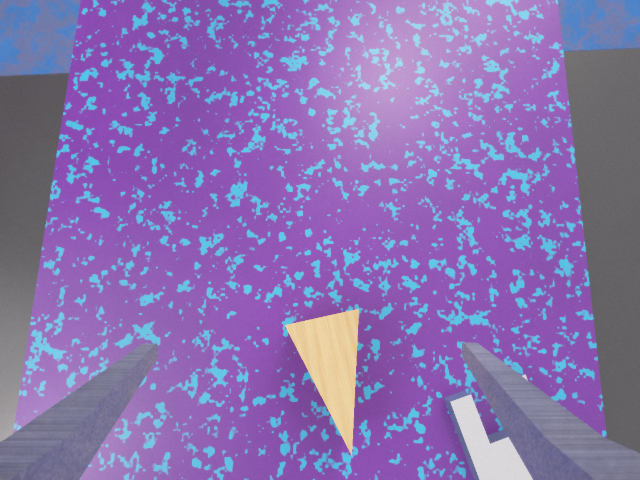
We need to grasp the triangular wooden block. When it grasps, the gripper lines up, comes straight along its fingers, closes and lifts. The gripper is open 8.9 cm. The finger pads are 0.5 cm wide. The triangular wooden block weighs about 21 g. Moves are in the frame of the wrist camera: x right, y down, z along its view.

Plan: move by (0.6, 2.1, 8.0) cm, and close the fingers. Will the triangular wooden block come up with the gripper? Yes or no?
Yes

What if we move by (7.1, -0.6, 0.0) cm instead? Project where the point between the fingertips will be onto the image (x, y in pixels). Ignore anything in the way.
(551, 329)

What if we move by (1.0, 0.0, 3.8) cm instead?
(338, 322)

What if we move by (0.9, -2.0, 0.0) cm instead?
(341, 279)

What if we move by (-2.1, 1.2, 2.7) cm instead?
(254, 363)
